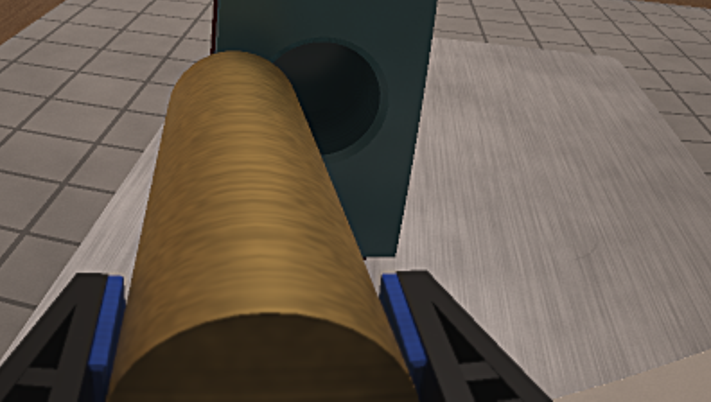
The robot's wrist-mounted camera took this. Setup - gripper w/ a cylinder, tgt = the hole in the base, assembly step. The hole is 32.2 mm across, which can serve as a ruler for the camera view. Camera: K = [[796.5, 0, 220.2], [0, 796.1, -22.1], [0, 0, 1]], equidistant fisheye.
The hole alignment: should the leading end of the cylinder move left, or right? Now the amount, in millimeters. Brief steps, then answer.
Tip at (233, 115), hole at (320, 103)
Gap along the axis ≈ 9.6 mm
Pushed straight in, it lands at (232, 99)
Its miss has a component of 85.7 px left
Scale that way ≈ 3.92 px/mm
Offset = 85.7 / 3.92 = 21.9 mm
So: right, 21.9 mm

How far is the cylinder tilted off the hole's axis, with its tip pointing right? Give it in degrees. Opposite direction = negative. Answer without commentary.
-2

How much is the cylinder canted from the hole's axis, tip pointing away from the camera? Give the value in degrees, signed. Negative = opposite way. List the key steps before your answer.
If it were straight, the cylinder would be seen about 24° from end-on
It's seen about 16° from end-on
Its back end leans 24 - 16 = 8° toward the camera, so its tip points away from the camera
So: 8

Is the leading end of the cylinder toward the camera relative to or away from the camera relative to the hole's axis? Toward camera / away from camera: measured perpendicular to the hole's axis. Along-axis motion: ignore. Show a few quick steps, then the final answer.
Tip at (233, 115), hole at (320, 103)
Gap along the axis ≈ 9.6 mm
Pushed straight in, it lands at (232, 99)
Its miss has a component of 17.9 px toward the camera
Scale that way ≈ 3.58 px/mm
Offset = 17.9 / 3.58 = 5.0 mm
So: toward
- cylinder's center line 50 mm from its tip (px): (239, 188)
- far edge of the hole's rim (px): (327, 157)
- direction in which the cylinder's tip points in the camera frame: [-0.01, -0.10, 0.99]
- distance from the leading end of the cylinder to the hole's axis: 22.4 mm
